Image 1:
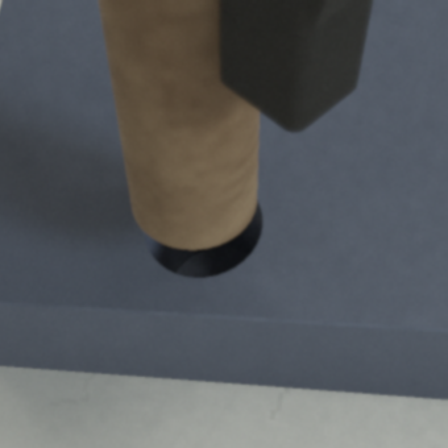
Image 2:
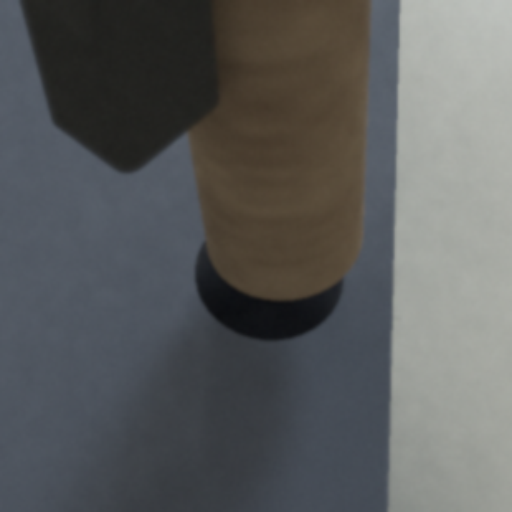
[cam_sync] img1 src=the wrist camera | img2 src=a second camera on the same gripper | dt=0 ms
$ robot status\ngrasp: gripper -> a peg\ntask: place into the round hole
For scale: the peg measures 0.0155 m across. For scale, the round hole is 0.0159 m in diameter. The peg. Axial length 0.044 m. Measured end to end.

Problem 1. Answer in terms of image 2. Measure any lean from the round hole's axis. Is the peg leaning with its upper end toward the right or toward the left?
Its upper end is leaning toward the left.
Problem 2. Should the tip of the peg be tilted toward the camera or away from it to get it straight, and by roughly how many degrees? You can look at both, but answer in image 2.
Away from the camera, 4°
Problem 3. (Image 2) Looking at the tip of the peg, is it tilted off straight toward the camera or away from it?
Toward
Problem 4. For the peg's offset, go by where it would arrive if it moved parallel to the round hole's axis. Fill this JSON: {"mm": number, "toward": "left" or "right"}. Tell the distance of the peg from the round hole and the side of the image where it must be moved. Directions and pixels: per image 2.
{"mm": 1.2, "toward": "left"}
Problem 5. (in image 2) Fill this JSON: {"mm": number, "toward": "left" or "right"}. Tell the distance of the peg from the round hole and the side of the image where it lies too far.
{"mm": 1.2, "toward": "right"}
